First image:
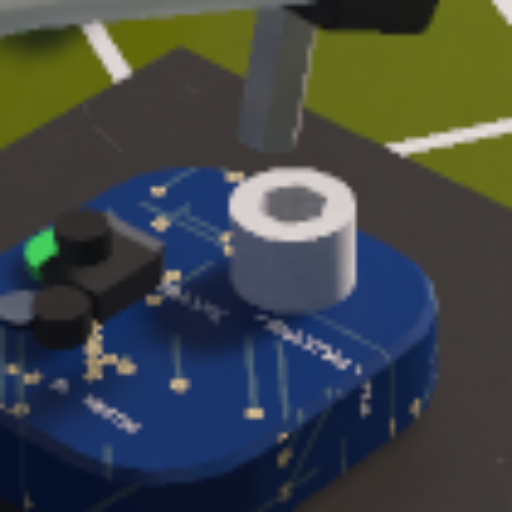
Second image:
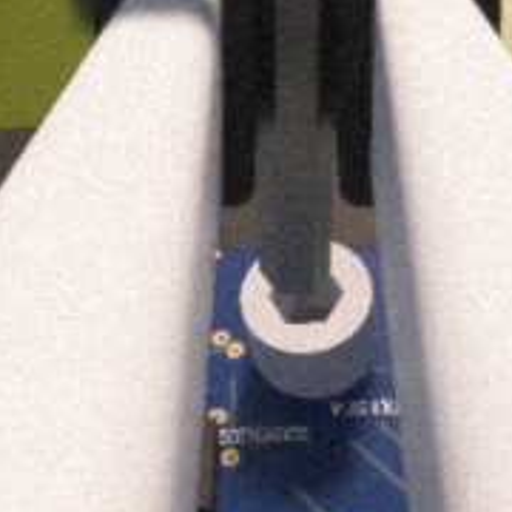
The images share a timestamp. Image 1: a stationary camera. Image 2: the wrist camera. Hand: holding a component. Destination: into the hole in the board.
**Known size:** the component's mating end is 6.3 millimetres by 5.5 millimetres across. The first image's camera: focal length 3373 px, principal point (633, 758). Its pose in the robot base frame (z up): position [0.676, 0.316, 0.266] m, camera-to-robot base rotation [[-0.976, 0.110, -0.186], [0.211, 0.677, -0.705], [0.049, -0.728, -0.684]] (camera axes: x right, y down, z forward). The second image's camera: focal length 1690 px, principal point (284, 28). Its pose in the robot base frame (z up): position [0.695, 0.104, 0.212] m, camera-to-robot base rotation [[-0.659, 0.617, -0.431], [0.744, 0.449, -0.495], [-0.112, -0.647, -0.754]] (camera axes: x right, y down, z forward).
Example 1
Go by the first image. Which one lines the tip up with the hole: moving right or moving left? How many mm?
Right, 2.3 mm
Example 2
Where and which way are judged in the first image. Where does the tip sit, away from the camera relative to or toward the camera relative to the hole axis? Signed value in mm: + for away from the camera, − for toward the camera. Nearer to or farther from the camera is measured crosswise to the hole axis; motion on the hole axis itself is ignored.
-2.5
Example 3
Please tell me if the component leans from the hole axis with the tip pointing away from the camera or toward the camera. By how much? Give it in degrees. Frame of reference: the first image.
Toward, 1.5°
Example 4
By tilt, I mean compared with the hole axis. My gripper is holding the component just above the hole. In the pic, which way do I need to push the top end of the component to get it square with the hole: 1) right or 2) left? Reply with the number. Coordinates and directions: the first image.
2
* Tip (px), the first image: (266, 139)
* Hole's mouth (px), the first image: (292, 204)
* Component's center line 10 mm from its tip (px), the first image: (282, 47)
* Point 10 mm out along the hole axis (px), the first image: (290, 116)
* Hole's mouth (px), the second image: (306, 294)
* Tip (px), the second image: (294, 273)
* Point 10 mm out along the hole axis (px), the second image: (294, 234)
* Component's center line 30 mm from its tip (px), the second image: (296, 17)
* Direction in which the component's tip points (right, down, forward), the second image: [0.00, 0.75, 0.67]
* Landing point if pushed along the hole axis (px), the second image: (305, 325)
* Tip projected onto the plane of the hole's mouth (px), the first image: (269, 218)
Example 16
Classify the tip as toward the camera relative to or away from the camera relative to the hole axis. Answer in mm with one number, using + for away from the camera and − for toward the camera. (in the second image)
-3.3
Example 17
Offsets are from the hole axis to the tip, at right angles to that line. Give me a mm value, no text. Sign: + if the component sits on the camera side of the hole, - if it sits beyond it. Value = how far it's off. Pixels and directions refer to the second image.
3.3
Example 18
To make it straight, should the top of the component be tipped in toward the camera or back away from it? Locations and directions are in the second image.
It should be tipped 6.6 degrees in toward the camera.
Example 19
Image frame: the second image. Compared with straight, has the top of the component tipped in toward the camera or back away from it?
It has tipped 6.6 degrees back away from the camera.
